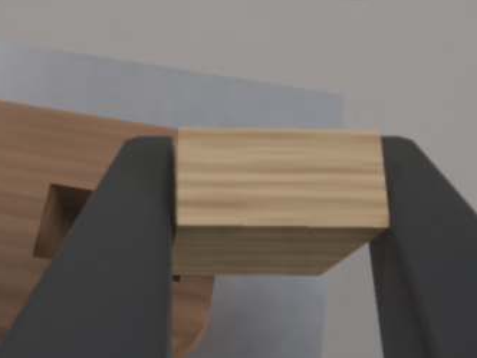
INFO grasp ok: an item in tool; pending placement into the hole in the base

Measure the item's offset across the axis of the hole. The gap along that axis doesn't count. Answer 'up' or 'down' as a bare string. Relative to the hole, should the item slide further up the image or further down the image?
up
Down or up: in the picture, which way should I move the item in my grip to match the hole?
up
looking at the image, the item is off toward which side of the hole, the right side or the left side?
the right side
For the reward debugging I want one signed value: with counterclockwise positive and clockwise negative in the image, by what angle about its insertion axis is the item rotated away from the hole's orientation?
10°
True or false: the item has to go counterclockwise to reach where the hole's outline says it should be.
False.
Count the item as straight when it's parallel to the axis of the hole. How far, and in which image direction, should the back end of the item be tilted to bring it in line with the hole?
3° to the left
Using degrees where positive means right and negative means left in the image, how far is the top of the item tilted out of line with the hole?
3°
